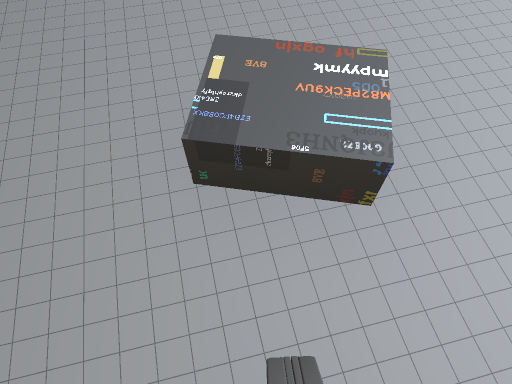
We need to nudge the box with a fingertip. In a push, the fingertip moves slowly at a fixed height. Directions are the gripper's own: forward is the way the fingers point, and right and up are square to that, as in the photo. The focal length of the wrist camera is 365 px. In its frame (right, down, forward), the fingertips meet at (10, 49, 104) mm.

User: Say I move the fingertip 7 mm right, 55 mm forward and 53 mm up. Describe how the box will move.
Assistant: It slides along with almost no turn.
